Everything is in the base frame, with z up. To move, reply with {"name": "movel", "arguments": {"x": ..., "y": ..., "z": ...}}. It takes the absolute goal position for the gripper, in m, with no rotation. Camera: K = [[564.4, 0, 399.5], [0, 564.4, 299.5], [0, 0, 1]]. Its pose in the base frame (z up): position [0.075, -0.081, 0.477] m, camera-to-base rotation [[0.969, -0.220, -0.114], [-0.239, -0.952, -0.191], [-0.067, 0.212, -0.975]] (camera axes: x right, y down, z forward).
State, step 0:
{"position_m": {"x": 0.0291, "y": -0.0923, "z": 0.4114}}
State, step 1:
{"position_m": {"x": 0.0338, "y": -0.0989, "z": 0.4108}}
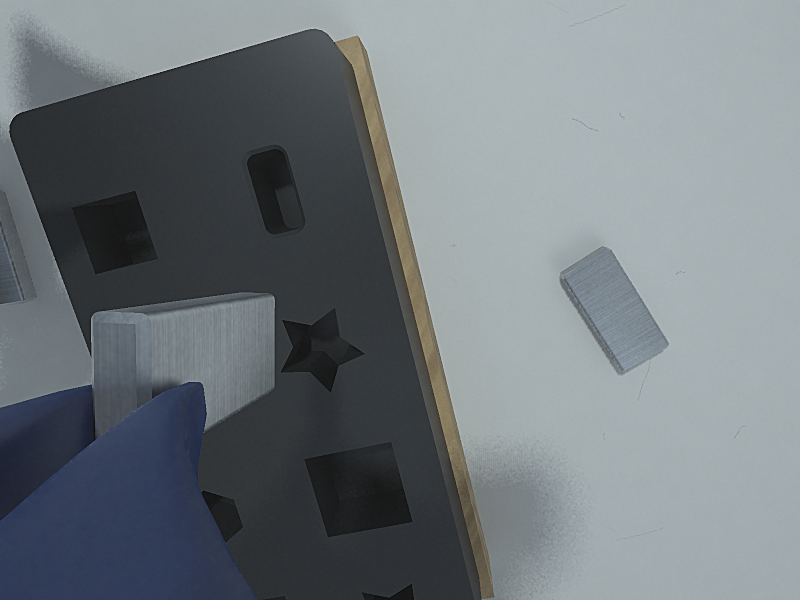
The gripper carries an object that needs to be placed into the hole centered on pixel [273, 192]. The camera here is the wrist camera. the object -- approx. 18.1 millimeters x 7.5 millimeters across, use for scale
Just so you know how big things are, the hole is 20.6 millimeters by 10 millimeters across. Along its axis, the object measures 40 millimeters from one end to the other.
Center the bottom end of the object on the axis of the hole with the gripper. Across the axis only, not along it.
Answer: {"name": "movel", "arguments": {"x": 0.0316, "y": -0.0719, "z": 0.4108}}
